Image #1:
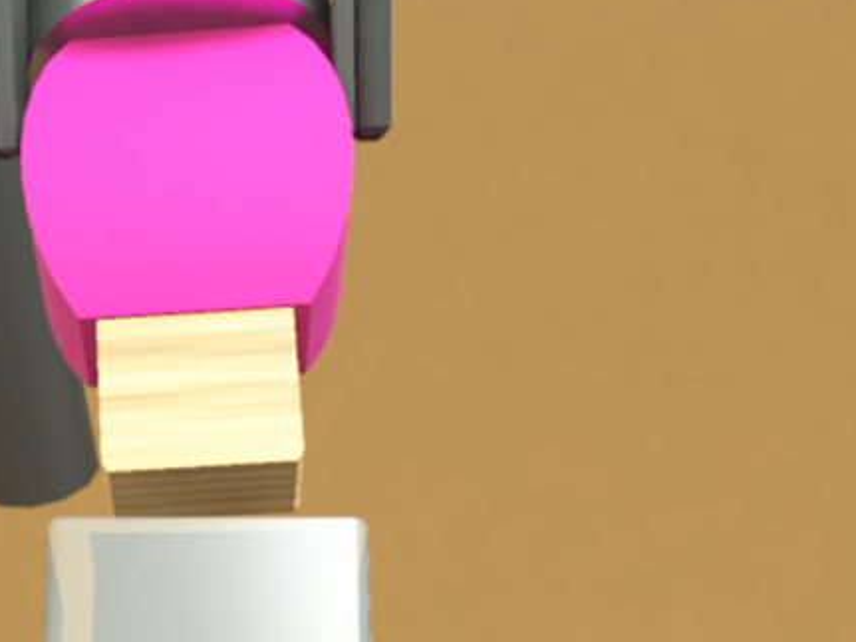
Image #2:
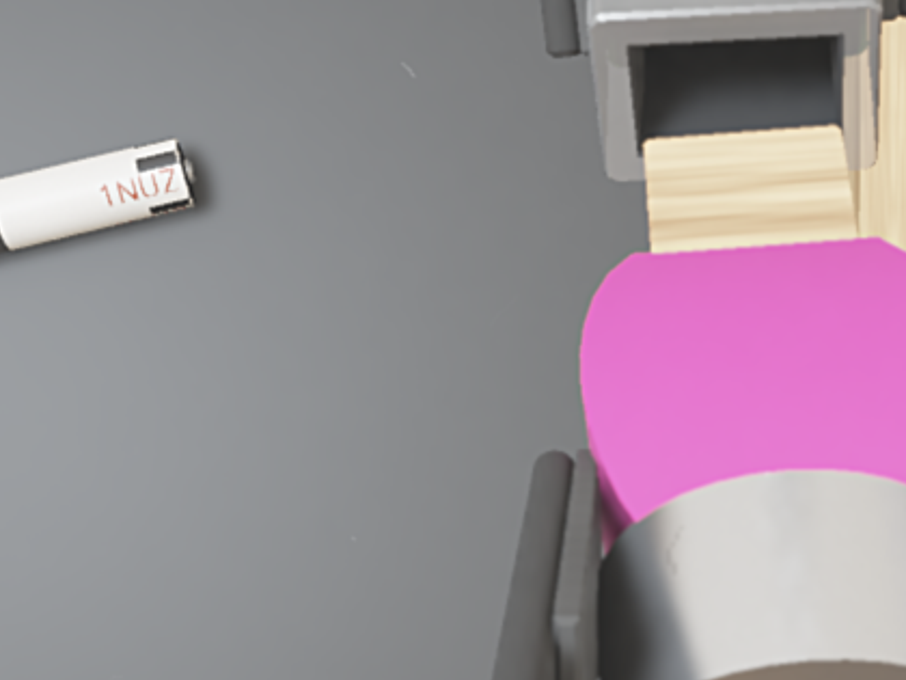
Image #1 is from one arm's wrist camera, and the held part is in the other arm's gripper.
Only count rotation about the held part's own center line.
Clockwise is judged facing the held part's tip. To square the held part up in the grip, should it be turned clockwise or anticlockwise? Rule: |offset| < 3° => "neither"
neither
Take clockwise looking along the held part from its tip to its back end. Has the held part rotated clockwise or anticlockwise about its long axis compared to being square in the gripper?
Clockwise
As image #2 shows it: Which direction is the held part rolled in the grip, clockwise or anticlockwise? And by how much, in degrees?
Anticlockwise, 2.3°
